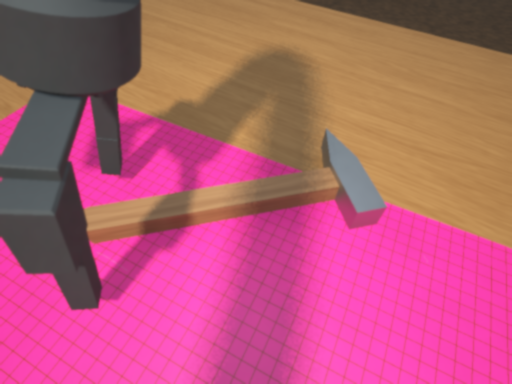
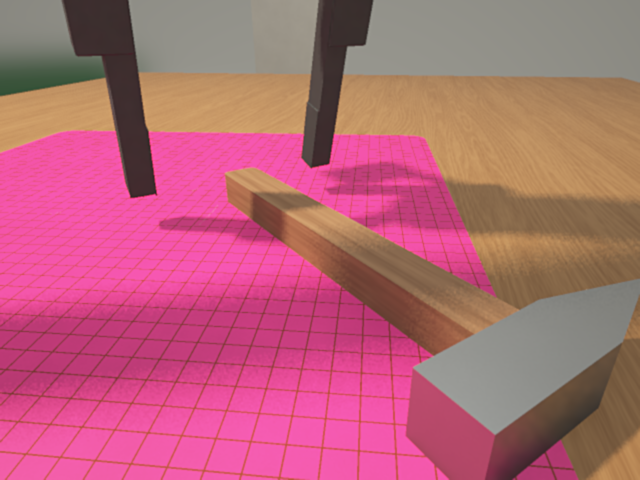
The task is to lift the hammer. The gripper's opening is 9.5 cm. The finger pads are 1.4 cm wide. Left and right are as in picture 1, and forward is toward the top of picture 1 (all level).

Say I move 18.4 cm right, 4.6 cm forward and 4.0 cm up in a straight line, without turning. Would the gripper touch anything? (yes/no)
no
